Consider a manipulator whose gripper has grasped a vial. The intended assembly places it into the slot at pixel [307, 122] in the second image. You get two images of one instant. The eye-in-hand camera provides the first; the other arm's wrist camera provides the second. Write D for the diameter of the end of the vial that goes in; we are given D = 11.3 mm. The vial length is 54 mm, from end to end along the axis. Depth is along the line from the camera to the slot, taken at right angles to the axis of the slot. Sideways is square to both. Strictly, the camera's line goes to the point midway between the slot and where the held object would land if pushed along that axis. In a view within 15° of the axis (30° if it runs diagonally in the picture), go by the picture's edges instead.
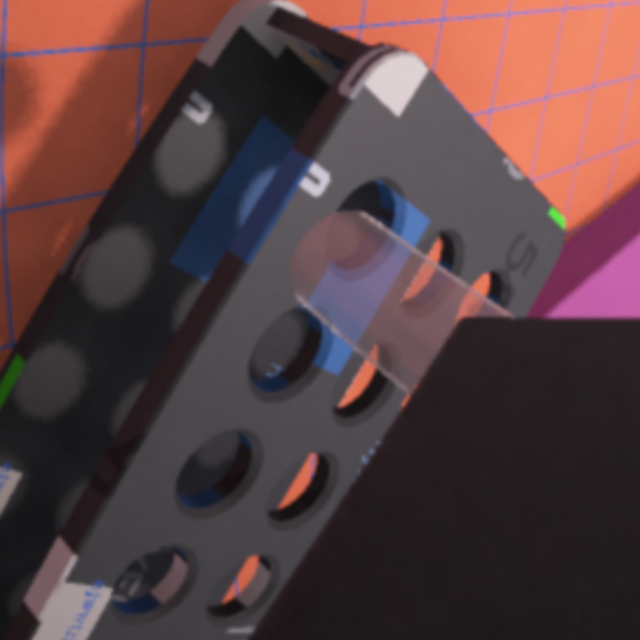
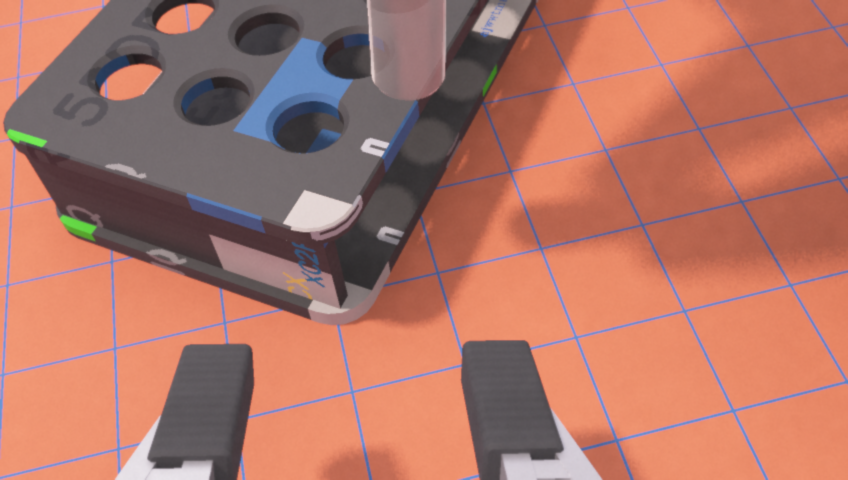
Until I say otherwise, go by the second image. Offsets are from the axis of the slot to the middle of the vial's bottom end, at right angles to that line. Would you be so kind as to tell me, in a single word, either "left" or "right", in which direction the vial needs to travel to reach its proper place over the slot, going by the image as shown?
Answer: left
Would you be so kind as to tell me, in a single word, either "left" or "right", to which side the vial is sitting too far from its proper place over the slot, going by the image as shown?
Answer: right
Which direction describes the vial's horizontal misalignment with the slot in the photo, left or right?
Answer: Right
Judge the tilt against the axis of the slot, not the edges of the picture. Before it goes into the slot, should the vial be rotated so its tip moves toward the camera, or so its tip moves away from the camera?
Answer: It should be rotated so its tip moves away from the camera.
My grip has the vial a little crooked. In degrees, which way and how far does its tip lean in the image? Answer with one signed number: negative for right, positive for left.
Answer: 4°
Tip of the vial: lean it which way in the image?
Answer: Right
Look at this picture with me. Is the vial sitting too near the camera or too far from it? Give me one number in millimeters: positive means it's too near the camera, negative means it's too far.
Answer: +5.2 mm
